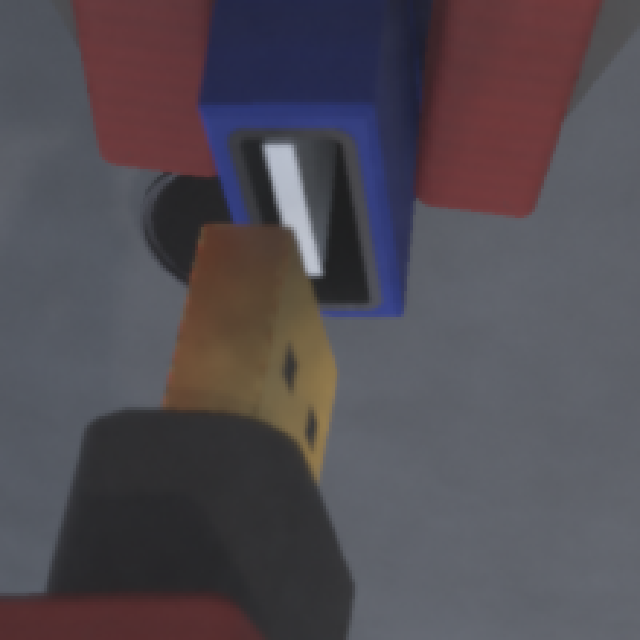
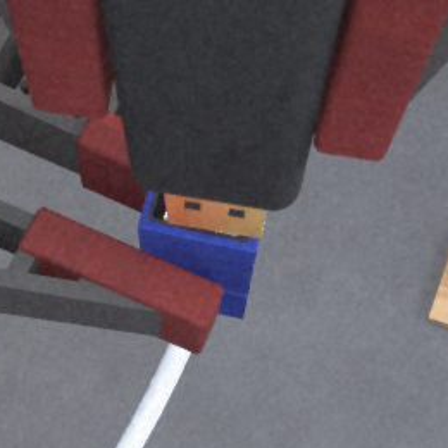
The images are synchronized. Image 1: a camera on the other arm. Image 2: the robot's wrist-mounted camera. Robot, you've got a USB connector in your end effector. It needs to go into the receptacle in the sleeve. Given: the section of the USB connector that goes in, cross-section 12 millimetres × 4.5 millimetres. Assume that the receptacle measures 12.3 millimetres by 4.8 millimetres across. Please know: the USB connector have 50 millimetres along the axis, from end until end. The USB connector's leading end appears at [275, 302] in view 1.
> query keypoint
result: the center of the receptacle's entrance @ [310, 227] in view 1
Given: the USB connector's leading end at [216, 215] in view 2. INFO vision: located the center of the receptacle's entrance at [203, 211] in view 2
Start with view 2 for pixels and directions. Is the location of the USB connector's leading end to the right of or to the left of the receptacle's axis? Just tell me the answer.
right

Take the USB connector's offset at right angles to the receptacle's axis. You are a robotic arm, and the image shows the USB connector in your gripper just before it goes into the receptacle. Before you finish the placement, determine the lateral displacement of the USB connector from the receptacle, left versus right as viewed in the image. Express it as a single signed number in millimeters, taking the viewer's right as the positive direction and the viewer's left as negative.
+1.8 mm

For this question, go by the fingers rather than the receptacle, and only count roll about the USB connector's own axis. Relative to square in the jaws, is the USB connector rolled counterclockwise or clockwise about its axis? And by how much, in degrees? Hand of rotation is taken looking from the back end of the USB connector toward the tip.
clockwise, 3°

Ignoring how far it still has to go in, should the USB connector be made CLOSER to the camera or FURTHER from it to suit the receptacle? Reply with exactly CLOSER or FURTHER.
FURTHER

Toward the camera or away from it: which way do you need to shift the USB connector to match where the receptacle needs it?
Away

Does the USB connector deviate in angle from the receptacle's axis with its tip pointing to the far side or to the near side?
far side

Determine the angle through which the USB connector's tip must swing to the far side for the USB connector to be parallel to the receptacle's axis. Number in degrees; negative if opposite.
-3

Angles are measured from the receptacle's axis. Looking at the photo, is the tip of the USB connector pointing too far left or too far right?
It's pointing too far right.
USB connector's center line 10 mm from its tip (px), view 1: [241, 474]
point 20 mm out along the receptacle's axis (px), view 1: [263, 595]
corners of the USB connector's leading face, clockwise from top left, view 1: [201, 220], [294, 221], [339, 372], [260, 369]
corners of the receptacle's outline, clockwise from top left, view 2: [160, 185], [253, 205], [246, 238], [152, 217]
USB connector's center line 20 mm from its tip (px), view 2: [219, 119]
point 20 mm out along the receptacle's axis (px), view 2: [207, 111]
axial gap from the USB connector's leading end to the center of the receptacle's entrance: 3.0 mm
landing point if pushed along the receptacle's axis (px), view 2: [216, 227]
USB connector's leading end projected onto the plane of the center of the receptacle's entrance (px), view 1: [282, 253]

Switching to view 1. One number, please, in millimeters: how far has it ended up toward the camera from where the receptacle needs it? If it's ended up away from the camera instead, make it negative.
-2.4 mm

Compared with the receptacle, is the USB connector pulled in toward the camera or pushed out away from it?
Pushed out
